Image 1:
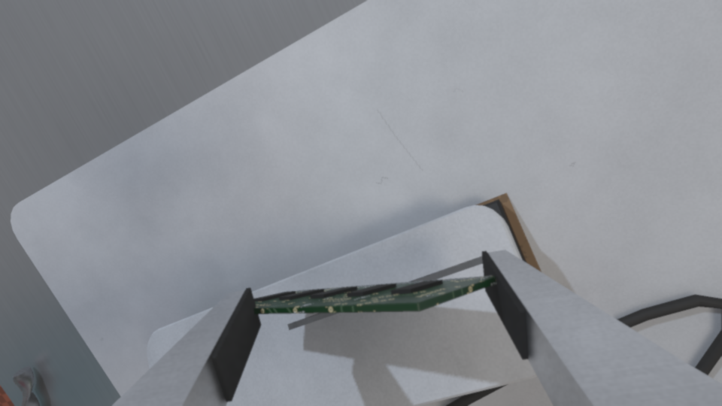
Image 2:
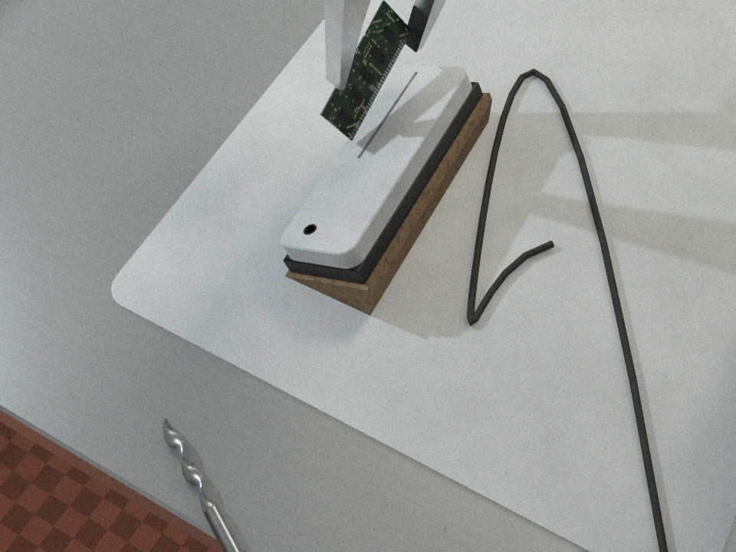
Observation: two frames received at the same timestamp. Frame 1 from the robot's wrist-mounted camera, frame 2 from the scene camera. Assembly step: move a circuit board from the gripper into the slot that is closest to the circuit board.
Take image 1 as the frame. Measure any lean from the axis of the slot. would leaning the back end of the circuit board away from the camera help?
no
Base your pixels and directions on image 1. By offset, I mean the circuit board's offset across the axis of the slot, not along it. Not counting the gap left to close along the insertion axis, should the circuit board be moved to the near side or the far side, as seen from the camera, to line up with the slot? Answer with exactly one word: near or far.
far
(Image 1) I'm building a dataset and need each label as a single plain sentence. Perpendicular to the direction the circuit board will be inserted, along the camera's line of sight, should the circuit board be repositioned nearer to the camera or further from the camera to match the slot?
It should be repositioned further from the camera.
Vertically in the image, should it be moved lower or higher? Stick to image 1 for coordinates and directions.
Lower
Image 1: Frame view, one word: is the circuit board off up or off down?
up
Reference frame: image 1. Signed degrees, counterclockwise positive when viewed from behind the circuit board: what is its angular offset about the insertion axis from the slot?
-13
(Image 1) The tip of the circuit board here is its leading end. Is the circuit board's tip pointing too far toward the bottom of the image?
No
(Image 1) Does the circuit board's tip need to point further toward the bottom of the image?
Yes
